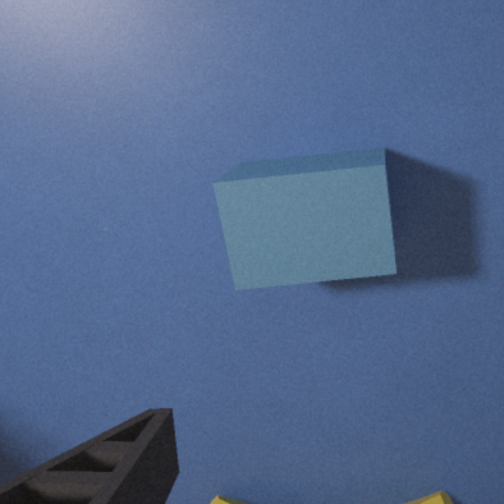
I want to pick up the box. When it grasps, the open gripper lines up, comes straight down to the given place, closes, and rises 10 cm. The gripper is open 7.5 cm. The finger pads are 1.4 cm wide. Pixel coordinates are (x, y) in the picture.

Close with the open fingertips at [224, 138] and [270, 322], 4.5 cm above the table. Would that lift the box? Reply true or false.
false
